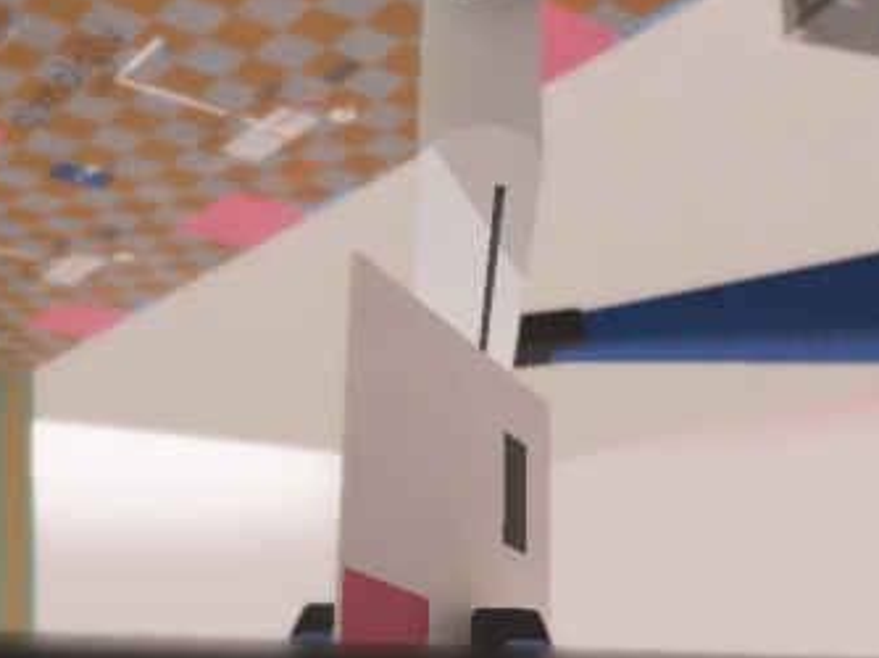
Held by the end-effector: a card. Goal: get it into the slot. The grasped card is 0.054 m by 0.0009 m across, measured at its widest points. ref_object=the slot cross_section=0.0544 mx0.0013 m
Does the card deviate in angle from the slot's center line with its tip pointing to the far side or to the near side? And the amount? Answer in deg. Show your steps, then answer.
If it were straight, the card would be seen about 57° from end-on
It's seen about 65° from end-on
Its rear end leans 65 - 57 = 8° to the far side, so its tip points to the near side
Answer: Near side, 8°
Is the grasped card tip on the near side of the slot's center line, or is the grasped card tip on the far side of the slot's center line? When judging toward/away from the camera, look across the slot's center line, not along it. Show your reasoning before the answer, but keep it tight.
Tip at (464, 337), slot at (487, 310)
Gap along the axis ≈ 11.0 mm
Pushed straight in, it lands at (465, 269)
Its miss has a component of 40.6 px to the near side
Scale that way ≈ 4.14 px/mm
Offset = 40.6 / 4.14 = 9.8 mm
Answer: Near side
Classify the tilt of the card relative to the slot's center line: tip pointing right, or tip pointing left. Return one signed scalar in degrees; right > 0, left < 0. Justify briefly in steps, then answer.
Tip at (464, 337)
30 mm back along its center line: (460, 553)
If it were straight, that would be at (460, 542)
The difference has a component of 0.5 px left
At about 7.92 px/mm, that's 0.5 / 7.92 = 0.1 mm
Its rear end leans asin(0.1 / 30) = 0° that way
Answer: 0
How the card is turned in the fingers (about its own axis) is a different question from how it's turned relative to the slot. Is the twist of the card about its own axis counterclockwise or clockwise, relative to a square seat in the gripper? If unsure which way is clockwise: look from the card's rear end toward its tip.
Counterclockwise
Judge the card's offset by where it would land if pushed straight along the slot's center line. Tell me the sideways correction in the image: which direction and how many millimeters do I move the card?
Right, 3.1 mm
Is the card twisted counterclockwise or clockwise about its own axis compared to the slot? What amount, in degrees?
Counterclockwise, 30°
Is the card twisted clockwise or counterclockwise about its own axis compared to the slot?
Counterclockwise
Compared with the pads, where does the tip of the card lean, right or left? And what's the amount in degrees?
0°
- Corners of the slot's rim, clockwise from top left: (494, 190), (505, 191), (481, 400), (473, 400)
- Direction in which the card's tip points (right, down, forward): [0.04, -0.97, 0.26]
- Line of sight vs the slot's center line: 56°
